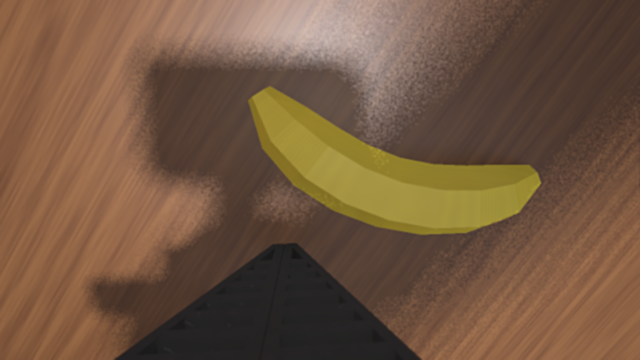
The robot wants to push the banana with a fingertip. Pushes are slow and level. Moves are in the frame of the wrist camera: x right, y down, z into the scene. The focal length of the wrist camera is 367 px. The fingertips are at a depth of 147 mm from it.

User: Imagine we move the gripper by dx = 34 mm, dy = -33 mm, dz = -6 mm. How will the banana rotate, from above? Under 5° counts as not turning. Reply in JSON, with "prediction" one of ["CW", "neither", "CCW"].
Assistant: {"prediction": "CW"}
